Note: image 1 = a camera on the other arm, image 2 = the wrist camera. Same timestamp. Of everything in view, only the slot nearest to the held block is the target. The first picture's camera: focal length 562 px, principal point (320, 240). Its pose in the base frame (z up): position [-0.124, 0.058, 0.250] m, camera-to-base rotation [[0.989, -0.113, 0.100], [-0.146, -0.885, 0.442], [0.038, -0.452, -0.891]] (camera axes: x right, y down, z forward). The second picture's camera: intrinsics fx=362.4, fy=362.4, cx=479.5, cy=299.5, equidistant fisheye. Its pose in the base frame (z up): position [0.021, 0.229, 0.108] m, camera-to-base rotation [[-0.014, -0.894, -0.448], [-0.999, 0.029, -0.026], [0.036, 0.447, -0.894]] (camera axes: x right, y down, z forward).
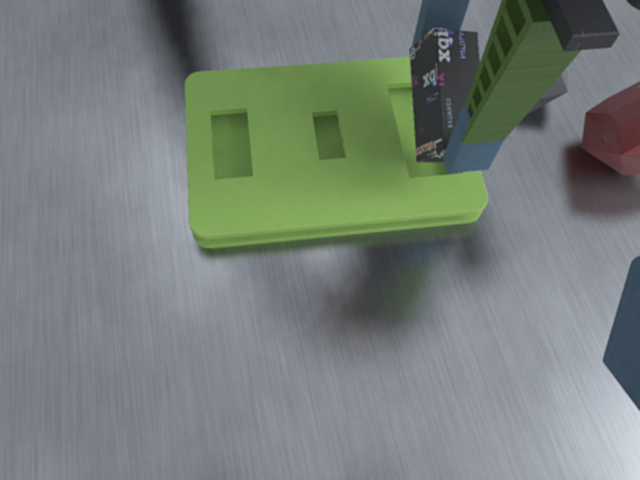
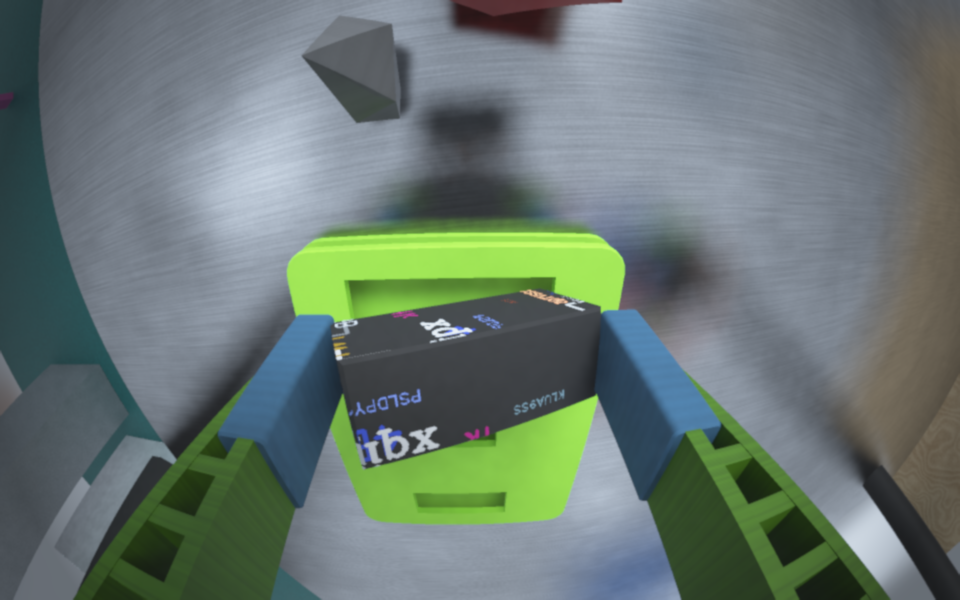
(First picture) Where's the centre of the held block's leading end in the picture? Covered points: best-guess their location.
(432, 106)
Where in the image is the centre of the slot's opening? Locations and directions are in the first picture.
(423, 126)
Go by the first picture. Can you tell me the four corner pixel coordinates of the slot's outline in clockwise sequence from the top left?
(387, 84), (436, 80), (463, 173), (409, 178)
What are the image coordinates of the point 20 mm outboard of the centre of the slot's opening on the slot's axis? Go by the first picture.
(431, 101)
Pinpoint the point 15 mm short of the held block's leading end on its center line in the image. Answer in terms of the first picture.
(448, 97)
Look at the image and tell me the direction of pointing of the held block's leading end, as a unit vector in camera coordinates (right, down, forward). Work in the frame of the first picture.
[-0.31, 0.07, 0.95]
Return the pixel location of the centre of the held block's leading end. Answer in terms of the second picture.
(447, 346)
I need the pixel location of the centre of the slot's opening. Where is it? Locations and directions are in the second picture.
(450, 320)
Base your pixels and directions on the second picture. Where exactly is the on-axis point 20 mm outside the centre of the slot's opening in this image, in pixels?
(447, 360)
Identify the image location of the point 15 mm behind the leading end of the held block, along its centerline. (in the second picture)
(471, 366)
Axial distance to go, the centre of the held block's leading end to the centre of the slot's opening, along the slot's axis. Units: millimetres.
16 mm
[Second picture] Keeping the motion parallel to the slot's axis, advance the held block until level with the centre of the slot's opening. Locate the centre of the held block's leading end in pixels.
(449, 316)
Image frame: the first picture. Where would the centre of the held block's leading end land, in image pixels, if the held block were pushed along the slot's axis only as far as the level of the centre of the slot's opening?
(426, 126)
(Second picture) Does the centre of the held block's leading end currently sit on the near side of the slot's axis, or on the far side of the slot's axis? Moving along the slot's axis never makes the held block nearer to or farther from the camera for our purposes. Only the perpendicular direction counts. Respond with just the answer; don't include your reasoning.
Near side
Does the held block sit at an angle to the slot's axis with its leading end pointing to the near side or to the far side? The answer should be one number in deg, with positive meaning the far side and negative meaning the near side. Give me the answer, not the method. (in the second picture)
17
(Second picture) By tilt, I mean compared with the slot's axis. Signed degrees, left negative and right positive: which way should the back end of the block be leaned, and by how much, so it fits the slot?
-22°
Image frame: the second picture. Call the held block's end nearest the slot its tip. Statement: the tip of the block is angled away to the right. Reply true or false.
false
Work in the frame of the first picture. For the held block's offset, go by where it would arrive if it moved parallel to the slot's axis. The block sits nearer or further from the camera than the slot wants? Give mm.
Further, 1 mm.
